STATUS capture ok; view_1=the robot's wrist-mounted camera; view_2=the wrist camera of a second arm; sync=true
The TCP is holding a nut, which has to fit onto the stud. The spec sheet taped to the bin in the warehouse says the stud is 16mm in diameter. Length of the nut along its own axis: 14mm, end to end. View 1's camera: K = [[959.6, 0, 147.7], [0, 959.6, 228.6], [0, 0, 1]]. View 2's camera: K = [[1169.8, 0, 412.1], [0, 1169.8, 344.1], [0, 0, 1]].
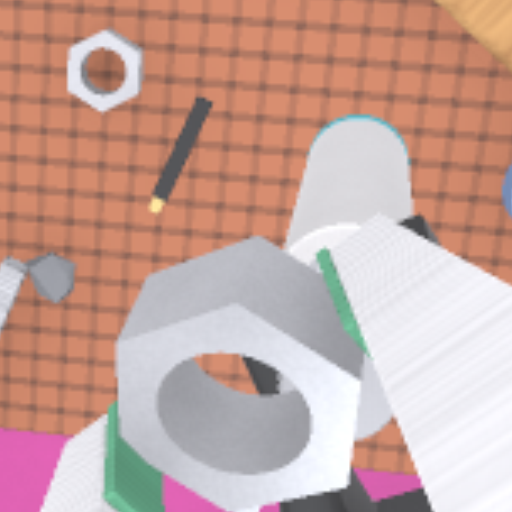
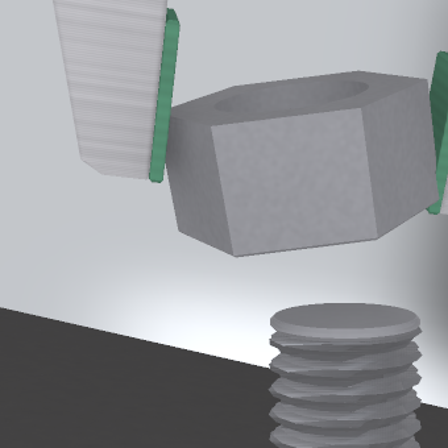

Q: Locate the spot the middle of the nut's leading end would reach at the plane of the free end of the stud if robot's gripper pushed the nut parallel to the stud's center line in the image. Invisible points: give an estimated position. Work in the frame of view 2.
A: (310, 292)
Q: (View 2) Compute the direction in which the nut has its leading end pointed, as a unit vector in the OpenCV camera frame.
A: [0.11, 0.92, 0.36]
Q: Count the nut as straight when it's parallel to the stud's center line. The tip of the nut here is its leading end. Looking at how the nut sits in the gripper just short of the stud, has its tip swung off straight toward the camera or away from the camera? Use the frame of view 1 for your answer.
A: Its tip has swung 12° toward the camera.
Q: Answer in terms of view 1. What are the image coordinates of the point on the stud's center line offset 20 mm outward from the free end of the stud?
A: (330, 479)
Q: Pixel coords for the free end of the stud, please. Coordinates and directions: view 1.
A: (338, 391)
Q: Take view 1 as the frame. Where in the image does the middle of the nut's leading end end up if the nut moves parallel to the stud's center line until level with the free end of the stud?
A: (262, 310)
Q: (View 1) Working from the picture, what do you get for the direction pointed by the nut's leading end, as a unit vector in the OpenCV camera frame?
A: [0.26, -0.50, 0.82]
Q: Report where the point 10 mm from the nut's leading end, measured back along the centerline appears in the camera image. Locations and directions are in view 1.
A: (238, 394)
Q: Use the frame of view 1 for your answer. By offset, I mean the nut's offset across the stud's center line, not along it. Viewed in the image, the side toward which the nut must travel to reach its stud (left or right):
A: Right
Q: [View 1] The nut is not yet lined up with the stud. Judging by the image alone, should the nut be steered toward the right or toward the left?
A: Toward the right
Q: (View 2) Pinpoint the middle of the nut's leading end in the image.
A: (309, 217)
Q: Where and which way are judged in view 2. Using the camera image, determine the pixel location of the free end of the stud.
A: (345, 315)
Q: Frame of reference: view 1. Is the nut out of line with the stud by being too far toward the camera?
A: Yes
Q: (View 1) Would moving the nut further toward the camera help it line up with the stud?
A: No
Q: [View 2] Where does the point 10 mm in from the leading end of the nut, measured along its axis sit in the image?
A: (296, 128)
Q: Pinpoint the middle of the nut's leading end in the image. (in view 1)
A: (253, 339)
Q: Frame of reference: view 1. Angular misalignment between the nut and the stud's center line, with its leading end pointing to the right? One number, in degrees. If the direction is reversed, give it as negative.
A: 1
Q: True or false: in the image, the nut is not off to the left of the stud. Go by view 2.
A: False
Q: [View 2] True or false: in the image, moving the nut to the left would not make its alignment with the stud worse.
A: False
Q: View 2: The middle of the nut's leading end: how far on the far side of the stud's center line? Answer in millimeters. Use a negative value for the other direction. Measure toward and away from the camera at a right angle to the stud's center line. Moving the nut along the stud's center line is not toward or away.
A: 14.0
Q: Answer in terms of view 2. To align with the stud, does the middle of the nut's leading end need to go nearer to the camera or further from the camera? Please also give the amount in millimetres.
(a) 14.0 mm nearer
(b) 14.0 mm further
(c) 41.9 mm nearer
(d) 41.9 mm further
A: a
